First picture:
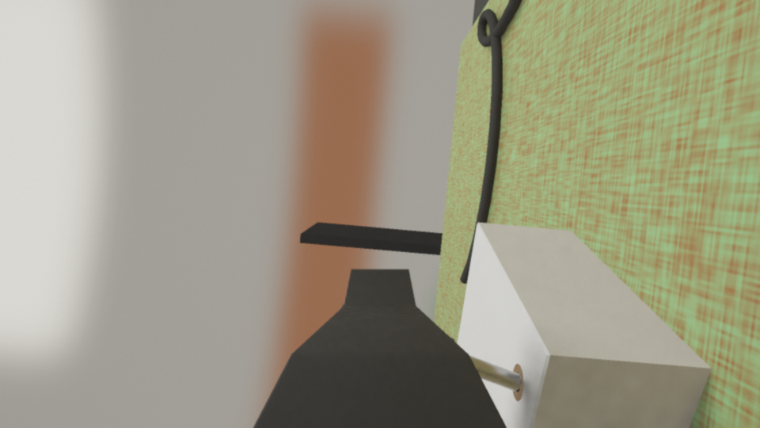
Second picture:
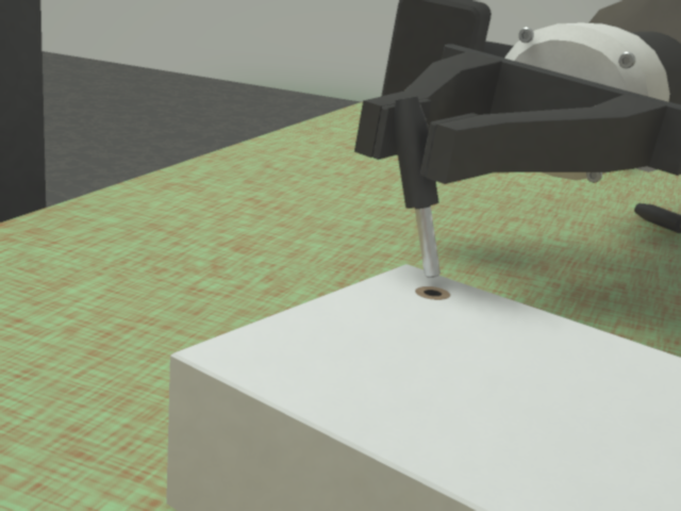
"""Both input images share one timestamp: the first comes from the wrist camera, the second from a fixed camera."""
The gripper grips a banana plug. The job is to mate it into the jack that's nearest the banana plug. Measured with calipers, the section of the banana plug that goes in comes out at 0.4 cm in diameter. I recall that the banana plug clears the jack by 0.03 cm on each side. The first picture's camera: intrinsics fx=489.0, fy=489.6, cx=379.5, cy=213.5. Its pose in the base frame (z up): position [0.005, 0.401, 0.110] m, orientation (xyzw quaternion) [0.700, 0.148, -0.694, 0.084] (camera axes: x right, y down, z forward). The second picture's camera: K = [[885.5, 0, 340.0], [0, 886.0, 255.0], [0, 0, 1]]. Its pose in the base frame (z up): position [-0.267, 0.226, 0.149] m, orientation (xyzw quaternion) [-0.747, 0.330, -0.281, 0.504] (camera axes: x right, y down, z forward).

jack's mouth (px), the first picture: (517, 382)
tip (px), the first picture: (518, 383)
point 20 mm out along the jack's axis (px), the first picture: (435, 375)
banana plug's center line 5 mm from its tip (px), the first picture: (498, 375)
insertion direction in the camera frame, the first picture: [1.00, 0.09, 0.02]
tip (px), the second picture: (432, 276)
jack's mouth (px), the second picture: (432, 293)
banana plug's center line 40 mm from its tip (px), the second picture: (408, 115)
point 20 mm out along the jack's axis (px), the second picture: (443, 214)
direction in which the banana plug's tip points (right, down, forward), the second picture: [0.16, 0.97, 0.16]
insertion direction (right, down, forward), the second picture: [-0.09, 0.94, 0.33]
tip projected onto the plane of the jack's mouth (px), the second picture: (431, 283)
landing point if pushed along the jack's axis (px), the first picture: (526, 383)
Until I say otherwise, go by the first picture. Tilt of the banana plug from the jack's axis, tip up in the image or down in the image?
down
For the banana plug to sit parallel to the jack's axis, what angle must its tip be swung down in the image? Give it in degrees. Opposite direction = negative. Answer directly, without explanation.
-15
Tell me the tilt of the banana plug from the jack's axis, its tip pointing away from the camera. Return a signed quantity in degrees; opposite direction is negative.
+10
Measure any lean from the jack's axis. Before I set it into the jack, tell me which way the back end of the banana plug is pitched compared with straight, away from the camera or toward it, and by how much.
Toward the camera by 10°
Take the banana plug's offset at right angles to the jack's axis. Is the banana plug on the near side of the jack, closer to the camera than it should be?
Yes
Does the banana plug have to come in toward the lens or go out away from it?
out
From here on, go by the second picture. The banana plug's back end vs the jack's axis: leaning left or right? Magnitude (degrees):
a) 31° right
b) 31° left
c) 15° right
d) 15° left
d
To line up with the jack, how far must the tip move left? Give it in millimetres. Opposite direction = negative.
-0.5
